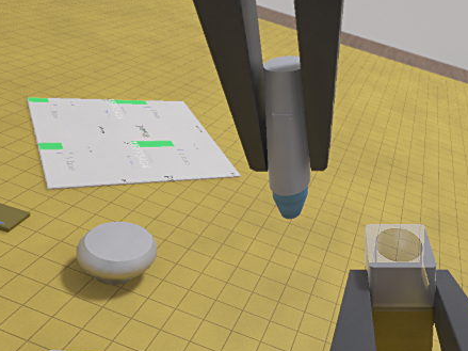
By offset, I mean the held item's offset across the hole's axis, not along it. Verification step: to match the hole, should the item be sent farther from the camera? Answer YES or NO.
NO
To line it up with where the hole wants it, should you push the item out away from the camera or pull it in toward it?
Pull in
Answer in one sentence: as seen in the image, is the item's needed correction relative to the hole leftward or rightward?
Its needed correction is rightward.
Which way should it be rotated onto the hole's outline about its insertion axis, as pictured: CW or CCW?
CCW
